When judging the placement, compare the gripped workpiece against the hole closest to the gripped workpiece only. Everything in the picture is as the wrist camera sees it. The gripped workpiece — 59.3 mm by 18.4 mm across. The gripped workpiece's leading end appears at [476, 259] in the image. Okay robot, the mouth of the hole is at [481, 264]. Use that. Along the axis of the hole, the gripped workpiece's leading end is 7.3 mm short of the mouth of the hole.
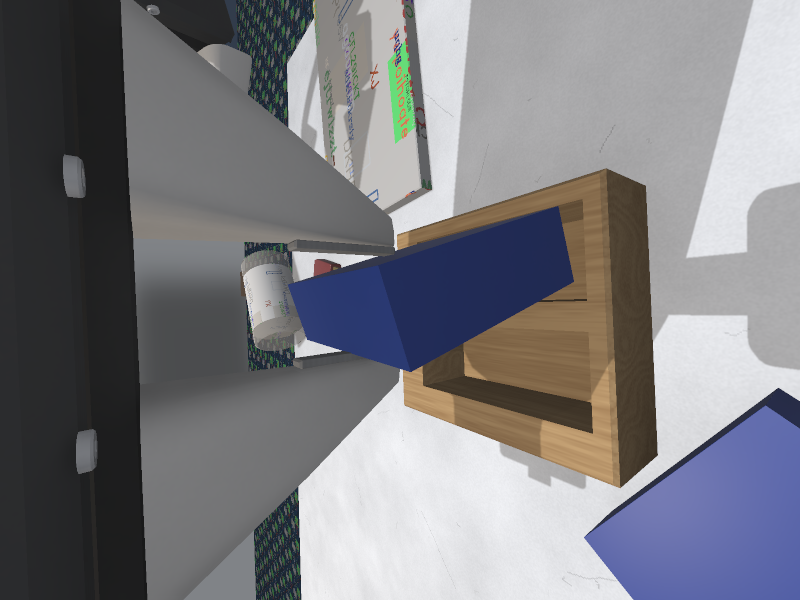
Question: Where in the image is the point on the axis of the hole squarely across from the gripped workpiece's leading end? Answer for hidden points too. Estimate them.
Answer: [466, 264]

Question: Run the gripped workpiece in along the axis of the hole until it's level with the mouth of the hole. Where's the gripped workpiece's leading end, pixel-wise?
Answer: [491, 259]

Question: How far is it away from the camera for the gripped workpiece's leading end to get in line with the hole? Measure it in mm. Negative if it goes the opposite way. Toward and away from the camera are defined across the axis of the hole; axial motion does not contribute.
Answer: 3.9

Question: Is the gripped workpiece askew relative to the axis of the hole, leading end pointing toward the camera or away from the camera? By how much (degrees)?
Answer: toward, 2°

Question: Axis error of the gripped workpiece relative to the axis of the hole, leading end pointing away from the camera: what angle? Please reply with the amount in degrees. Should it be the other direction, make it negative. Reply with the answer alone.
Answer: -2

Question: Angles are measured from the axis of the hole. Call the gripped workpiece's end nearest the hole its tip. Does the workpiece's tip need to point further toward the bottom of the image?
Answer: Yes

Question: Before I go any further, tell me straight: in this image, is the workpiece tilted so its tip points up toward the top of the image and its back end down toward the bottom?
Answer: Yes
